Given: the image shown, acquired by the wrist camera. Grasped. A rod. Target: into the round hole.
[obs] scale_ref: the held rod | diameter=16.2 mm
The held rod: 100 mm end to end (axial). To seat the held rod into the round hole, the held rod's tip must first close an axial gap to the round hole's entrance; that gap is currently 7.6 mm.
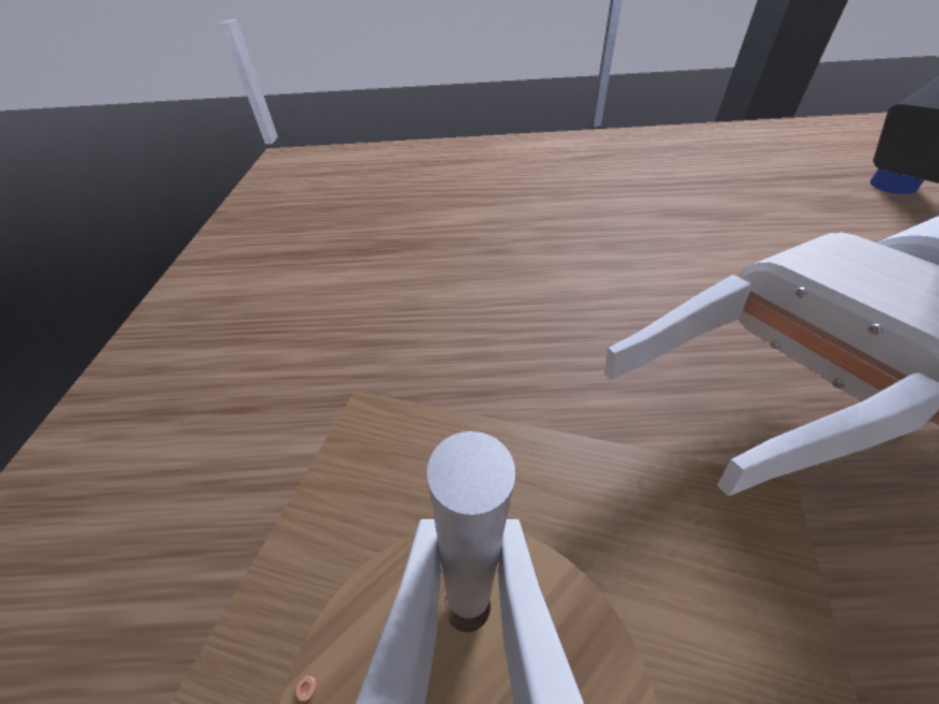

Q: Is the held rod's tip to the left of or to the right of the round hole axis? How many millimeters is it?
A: 1 mm right

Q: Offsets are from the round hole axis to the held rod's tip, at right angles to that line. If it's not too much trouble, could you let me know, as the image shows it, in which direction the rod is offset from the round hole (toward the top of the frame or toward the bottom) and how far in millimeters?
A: Toward the top of the frame, 2 mm

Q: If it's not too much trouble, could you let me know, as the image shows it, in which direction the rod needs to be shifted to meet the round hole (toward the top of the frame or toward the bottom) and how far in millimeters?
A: Toward the bottom of the frame, 2 mm

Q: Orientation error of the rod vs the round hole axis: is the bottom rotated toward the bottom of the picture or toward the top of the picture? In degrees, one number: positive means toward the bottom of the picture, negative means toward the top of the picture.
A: -3

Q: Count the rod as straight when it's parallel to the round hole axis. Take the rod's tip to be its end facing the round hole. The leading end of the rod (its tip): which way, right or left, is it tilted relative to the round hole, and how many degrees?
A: Left, 3°

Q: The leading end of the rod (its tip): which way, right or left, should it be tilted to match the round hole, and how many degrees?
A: Right, 3°

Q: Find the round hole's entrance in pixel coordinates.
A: [467, 604]

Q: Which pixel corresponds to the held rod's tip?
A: [468, 592]

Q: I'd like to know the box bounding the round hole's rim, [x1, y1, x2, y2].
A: [444, 579, 490, 632]

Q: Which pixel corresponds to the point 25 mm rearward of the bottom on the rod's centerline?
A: [468, 574]

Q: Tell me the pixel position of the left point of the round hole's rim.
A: [444, 605]

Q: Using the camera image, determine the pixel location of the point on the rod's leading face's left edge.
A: [446, 592]

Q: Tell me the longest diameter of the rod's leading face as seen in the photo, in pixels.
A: 50

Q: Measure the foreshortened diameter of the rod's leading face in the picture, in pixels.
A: 44

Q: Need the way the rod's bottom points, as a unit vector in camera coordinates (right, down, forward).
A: [-0.01, 0.66, 0.75]

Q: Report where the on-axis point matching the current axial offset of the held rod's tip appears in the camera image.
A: [466, 599]

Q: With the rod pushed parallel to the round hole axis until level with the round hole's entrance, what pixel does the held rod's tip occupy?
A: [469, 597]

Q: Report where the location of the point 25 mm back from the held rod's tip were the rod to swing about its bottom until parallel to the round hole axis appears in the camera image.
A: [465, 570]

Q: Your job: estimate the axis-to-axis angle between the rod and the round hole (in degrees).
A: 4
